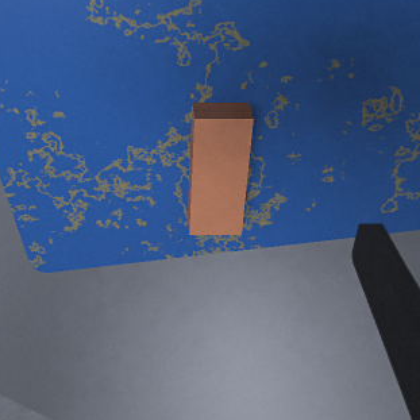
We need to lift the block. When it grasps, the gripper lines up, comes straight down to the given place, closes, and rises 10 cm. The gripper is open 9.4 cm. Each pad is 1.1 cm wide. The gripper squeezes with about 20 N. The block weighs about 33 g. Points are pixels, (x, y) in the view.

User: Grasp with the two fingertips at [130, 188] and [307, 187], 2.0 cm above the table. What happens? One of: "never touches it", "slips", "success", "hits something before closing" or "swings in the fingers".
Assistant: never touches it
